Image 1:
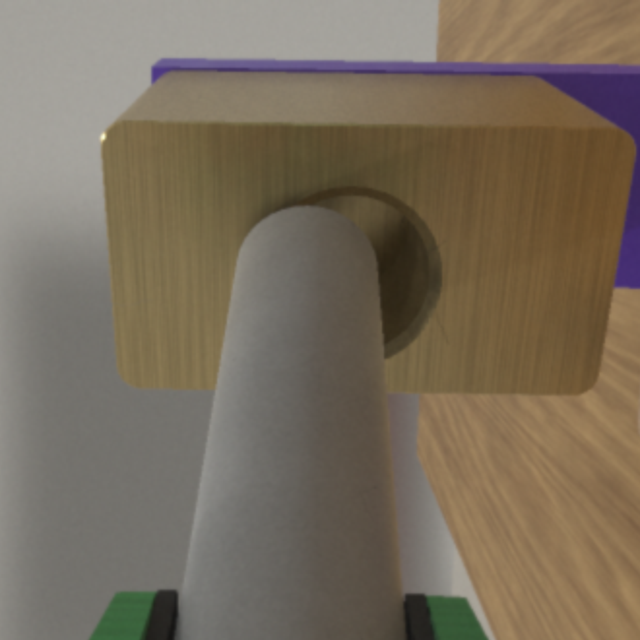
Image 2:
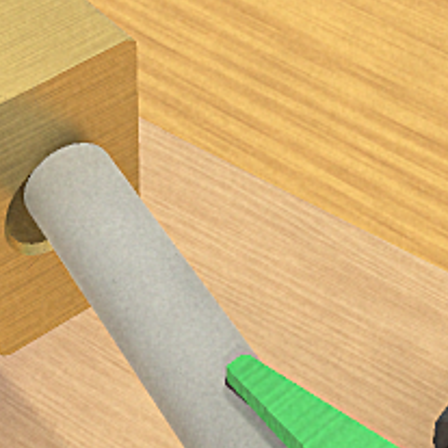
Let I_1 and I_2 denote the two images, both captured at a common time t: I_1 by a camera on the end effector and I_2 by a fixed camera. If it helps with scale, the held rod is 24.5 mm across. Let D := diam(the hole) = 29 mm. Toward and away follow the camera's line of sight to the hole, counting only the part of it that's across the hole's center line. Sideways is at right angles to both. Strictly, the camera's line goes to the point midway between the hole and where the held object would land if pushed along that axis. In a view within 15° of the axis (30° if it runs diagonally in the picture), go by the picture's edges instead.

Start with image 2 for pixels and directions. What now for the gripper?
Tilt the held rod's back end 8° up in the image and 6° away from the camera, pivoting on its tip. Move the held rod 5.3 mm down in the image and 5.7 mm away from the camera. Then guide it straight in.
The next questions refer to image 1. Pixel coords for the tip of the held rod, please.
[306, 272]
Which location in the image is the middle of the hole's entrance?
[349, 280]
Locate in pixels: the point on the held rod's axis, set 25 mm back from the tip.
[303, 347]
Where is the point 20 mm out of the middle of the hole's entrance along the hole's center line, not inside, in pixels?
[353, 318]
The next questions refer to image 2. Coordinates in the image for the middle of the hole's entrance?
[57, 201]
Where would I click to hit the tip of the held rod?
[68, 182]
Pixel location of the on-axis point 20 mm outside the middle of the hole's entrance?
[104, 247]
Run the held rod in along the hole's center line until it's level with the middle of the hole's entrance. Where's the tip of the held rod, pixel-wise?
[63, 177]
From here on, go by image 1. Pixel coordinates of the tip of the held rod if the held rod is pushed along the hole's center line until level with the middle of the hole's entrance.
[306, 268]
